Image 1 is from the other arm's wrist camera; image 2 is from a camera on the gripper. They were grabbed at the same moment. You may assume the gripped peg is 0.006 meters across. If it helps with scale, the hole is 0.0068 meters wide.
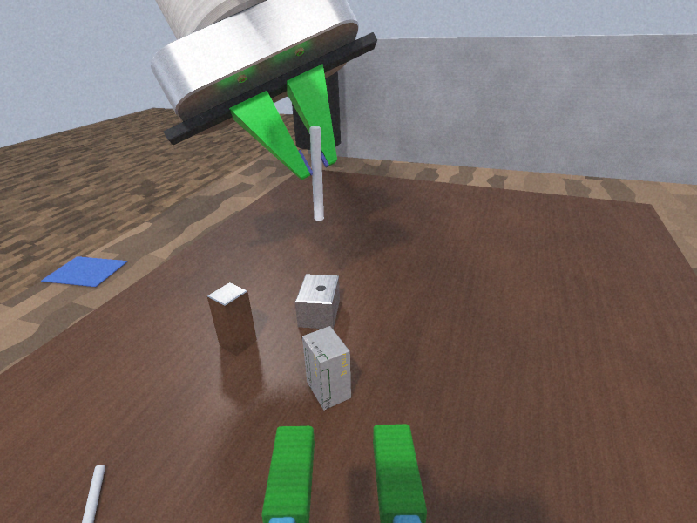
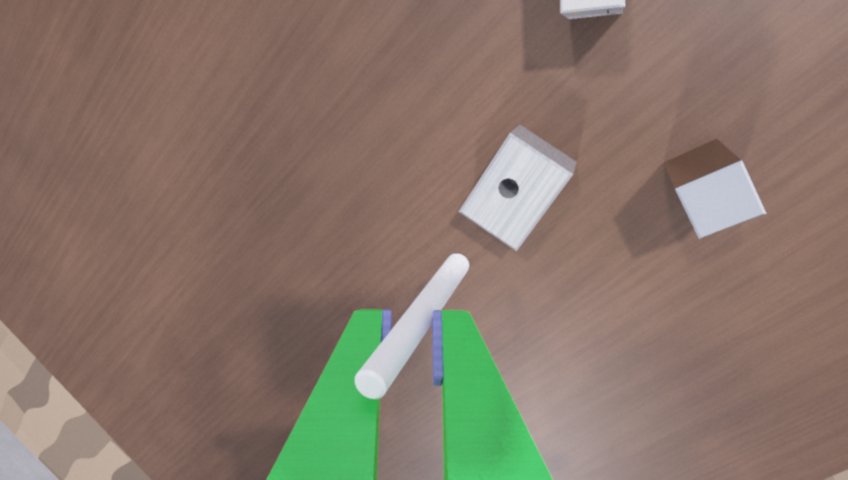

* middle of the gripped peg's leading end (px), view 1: [319, 219]
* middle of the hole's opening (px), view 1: [320, 288]
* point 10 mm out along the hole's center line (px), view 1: [320, 275]
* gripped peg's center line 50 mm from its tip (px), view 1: [315, 137]
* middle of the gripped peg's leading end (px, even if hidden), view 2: [458, 263]
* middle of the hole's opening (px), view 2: [508, 188]
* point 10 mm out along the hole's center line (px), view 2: [503, 195]
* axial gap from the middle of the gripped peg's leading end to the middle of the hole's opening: 44.2 mm
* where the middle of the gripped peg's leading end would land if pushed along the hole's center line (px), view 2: [491, 217]
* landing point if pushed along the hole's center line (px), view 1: [322, 278]

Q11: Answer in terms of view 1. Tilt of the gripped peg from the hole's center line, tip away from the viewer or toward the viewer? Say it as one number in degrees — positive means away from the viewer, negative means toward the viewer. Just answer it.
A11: -3

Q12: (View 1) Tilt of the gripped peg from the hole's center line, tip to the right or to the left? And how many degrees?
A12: left, 1 deg

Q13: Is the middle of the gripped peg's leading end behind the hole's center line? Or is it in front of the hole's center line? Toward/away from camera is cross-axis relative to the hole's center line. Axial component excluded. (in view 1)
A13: behind
